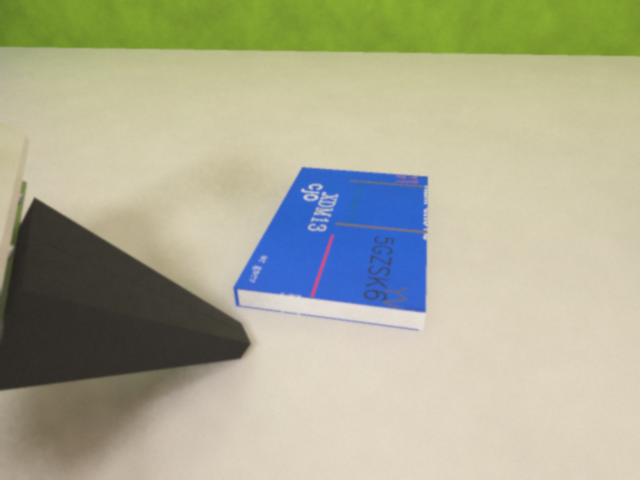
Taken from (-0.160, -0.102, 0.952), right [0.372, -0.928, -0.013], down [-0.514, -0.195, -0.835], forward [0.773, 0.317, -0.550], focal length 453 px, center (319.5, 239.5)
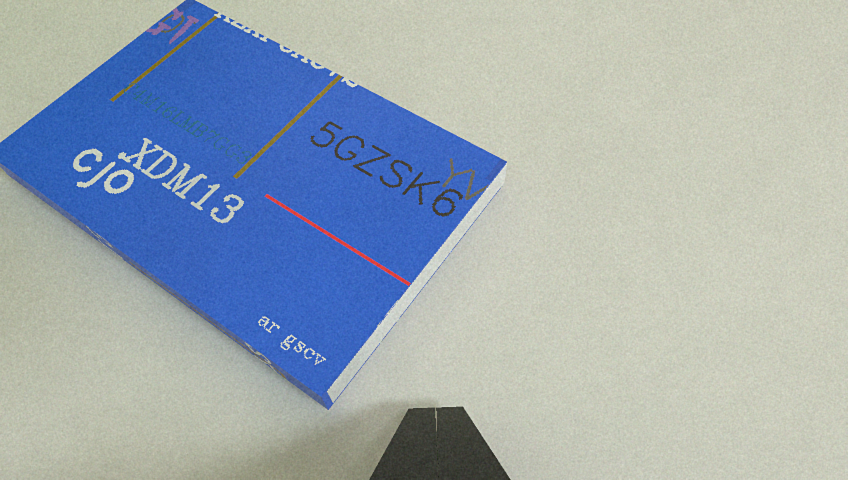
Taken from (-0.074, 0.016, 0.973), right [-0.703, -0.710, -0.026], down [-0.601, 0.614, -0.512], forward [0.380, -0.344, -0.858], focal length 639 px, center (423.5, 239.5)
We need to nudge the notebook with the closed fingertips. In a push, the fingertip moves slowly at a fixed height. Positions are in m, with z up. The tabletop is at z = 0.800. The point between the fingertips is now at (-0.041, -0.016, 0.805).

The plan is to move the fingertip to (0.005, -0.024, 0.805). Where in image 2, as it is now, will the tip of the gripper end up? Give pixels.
(345, 289)

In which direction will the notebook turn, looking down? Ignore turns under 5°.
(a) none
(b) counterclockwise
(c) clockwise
a
